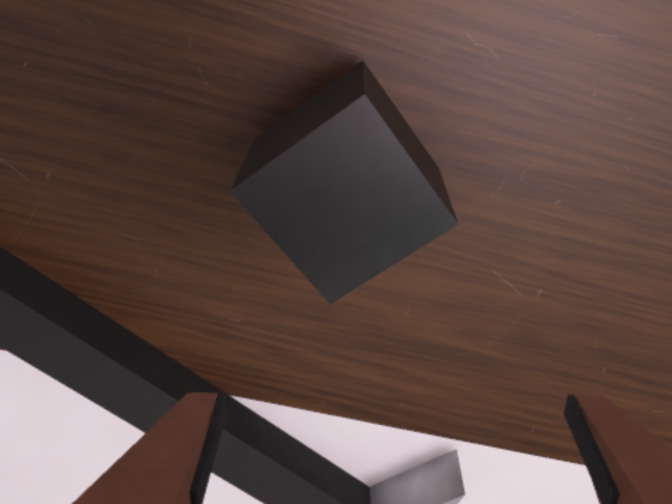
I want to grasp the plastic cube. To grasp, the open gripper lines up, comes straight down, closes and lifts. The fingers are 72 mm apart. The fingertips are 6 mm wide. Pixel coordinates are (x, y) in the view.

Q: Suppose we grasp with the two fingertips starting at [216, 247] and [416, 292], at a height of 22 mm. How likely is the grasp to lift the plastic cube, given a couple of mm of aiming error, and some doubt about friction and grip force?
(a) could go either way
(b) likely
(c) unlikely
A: c
